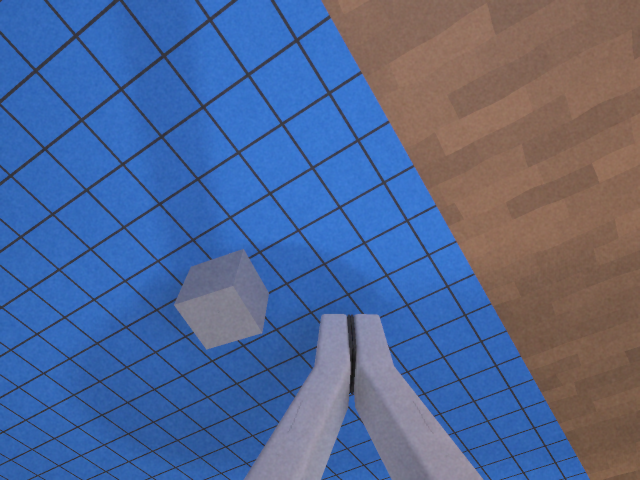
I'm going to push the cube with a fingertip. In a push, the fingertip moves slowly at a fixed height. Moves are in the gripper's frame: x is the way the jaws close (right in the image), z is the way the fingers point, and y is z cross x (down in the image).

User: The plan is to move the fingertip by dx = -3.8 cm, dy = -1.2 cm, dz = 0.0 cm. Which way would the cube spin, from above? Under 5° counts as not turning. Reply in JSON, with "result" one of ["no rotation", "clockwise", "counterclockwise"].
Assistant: {"result": "clockwise"}

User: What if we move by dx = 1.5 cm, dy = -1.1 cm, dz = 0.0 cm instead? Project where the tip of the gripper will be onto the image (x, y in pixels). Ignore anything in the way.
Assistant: [395, 314]

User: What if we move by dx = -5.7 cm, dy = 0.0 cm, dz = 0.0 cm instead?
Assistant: [186, 336]
